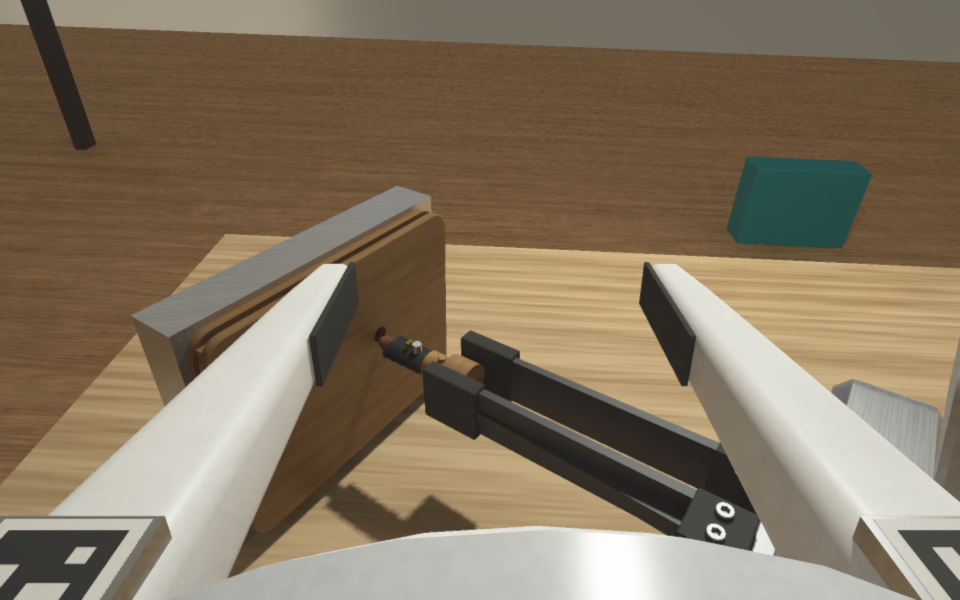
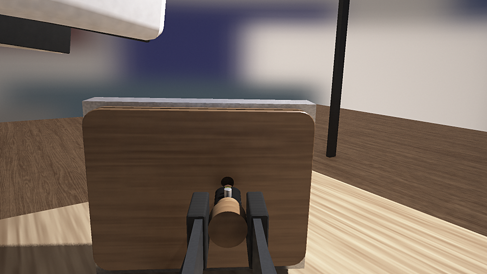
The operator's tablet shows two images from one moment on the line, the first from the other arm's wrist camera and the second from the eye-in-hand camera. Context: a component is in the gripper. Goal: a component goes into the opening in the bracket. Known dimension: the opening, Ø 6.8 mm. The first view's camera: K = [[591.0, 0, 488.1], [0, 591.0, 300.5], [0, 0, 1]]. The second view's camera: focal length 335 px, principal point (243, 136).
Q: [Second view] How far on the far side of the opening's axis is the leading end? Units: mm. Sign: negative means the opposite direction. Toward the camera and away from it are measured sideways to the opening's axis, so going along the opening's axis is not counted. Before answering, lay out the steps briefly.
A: The second view: leading end at (227, 188), opening at (227, 182)
The first view: leading end at (382, 341), opening at (380, 334)
Let g be the gap along the axis, d the offset away from the second view's camera, and s the offset to the right in the second view
s ≈ -0.1 mm
In the second view it looks 3.2 mm out along the axis: 0.36 g + 0.93 d = 3.2
In the first view it looks 1.8 mm out along the axis: 0.83 g + 0.44 d + 0.35 s = 1.8
Solving: g = 0.5 mm, d = 3.3 mm
So: 3.3
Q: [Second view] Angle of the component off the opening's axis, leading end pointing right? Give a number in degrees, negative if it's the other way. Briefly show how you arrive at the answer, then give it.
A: Leading end at (227, 188)
30 mm back along its center line: (227, 213)
If it were straight, that would be at (230, 215)
The difference has a component of 2.2 px left
At about 2.32 px/mm, that's 2.2 / 2.32 = 0.9 mm
Its back end leans asin(0.9 / 30) = 2° that way, so its leading end points right
So: 2
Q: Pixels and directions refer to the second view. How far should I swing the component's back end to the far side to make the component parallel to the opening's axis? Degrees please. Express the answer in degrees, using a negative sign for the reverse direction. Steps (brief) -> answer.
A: If it were straight, the component would be seen about 22° from end-on
It's seen about 21° from end-on
Its back end leans 22 - 21 = 1° to the near side, so its leading end points to the far side
So: 1
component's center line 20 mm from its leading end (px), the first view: (420, 359)
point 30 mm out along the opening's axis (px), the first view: (441, 362)
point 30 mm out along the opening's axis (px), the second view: (229, 207)
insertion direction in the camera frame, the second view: [-0.08, -0.23, 0.97]
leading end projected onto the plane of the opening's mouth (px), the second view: (227, 188)
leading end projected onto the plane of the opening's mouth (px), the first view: (381, 340)
